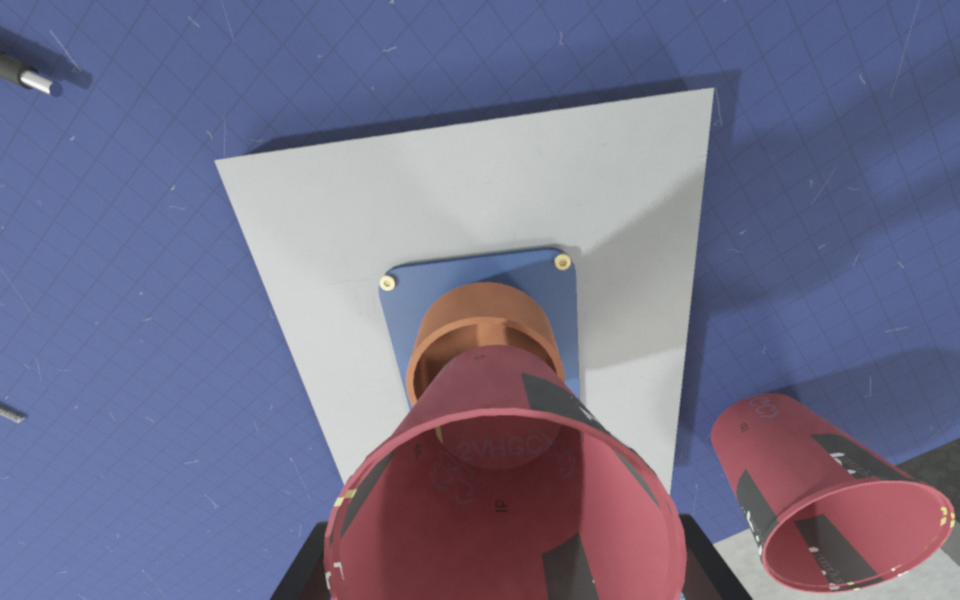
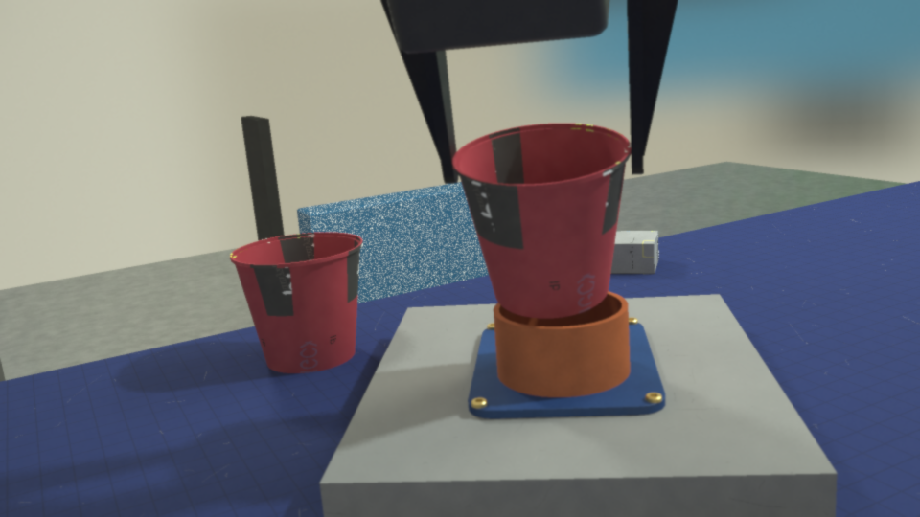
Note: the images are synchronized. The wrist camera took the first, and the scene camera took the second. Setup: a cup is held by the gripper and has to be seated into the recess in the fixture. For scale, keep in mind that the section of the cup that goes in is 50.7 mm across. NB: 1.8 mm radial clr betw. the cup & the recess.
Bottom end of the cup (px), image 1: (496, 409)
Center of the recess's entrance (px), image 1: (485, 386)
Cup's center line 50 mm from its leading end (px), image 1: (500, 513)
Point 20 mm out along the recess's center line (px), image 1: (485, 425)
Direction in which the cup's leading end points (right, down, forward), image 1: [0.02, -0.23, 0.97]
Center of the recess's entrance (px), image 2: (560, 306)
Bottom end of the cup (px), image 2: (551, 289)
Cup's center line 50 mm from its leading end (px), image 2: (543, 186)
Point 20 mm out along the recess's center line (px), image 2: (557, 262)
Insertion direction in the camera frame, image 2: [0.08, 0.97, 0.25]
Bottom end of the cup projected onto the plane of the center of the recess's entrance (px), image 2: (552, 302)
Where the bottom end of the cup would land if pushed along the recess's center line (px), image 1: (496, 398)
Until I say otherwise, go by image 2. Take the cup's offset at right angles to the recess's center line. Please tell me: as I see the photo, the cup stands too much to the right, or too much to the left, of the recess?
Too much to the left
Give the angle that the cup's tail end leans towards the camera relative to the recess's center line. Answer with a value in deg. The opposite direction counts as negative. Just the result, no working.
12
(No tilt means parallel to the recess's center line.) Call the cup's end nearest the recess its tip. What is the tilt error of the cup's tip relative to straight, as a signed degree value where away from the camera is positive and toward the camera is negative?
+12°
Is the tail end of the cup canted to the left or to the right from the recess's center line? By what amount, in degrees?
Left, 1 degree
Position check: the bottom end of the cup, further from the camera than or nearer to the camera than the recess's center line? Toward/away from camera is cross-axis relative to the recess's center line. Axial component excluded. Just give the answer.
Further
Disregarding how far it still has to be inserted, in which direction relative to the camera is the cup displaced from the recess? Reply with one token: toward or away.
away
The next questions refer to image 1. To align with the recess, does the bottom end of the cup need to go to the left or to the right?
Left
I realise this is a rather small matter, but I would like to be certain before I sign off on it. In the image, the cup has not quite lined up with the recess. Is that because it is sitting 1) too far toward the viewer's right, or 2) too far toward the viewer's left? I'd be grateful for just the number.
1
